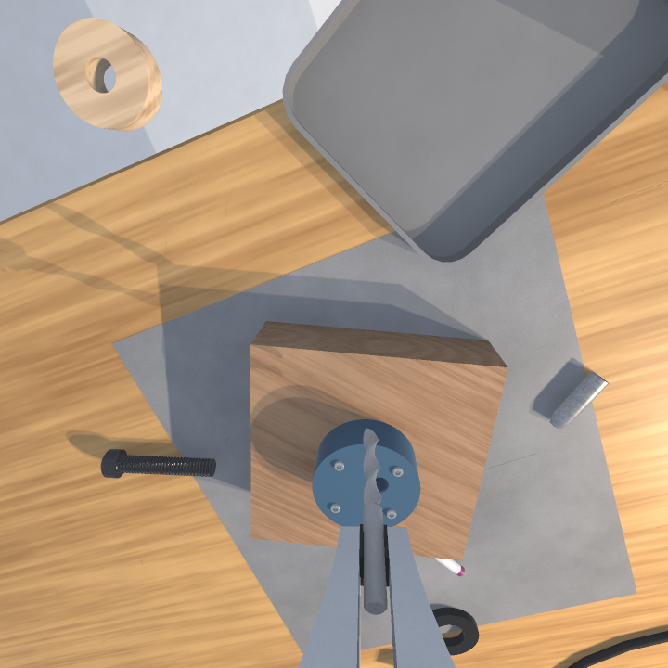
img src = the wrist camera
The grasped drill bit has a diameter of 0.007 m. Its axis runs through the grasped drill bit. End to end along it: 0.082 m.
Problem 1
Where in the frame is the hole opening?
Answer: (378, 484)
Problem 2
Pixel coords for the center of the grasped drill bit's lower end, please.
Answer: (370, 433)
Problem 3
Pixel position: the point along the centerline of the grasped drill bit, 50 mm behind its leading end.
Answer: (373, 519)
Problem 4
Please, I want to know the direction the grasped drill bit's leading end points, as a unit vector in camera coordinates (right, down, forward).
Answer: [0.06, -0.41, 0.91]
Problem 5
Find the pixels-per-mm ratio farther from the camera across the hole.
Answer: 1.6
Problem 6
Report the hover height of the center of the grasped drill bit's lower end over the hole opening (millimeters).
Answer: 7 mm
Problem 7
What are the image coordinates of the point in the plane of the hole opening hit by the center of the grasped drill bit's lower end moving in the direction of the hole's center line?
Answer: (370, 424)
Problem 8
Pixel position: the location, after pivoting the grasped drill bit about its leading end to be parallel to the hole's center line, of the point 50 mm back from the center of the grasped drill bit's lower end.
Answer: (372, 513)
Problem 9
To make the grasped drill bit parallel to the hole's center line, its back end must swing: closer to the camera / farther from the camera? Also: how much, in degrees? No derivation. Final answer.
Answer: closer, 3°
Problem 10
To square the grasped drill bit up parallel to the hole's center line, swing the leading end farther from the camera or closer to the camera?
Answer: farther
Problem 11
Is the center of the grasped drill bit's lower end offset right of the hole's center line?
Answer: no
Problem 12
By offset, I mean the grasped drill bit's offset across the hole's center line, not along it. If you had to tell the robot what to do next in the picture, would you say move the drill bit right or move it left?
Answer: I'd say move it right.
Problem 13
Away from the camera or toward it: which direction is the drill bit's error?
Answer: Toward the camera.
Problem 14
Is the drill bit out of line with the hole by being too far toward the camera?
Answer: Yes
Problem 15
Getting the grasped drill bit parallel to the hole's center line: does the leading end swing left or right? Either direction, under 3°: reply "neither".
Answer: neither
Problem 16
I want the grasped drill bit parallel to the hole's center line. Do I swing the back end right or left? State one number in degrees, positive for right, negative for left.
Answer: 0
